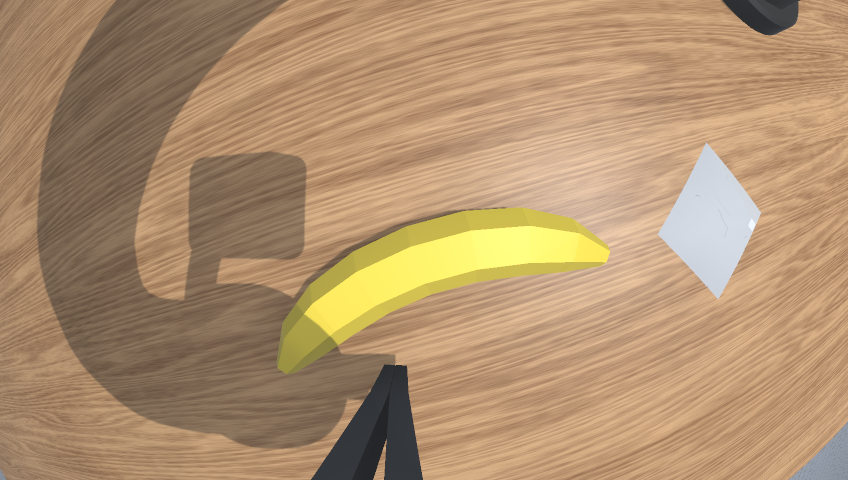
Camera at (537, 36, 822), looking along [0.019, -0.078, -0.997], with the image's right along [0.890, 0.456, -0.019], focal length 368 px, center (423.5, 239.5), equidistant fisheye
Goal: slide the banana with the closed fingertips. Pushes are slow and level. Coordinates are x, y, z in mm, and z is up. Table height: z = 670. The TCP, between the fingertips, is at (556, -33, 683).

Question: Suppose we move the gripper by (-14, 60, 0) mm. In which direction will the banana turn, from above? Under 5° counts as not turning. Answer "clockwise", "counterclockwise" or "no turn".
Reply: clockwise

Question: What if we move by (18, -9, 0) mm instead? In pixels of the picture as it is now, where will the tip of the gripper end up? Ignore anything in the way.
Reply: (424, 415)

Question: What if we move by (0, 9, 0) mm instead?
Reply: (405, 365)
